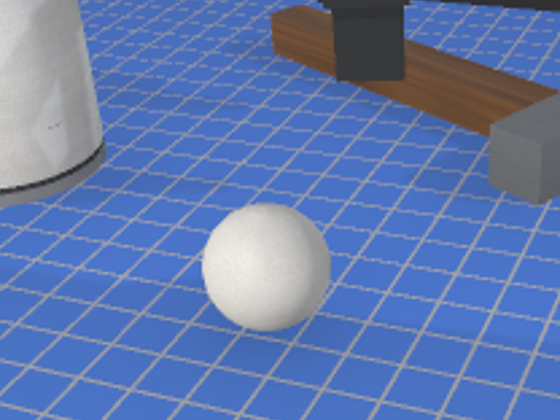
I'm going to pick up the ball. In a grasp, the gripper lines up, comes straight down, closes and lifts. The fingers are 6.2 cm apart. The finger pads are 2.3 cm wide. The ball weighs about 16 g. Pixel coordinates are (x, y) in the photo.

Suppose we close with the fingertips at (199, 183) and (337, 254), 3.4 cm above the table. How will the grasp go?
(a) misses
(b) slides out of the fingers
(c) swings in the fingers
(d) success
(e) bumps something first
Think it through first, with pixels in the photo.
Way in: clear.
The fingers overlap it by 0.3 cm from their tips.
They meet a corner or a slope.
That's too steep for friction to hold.
Answer: b
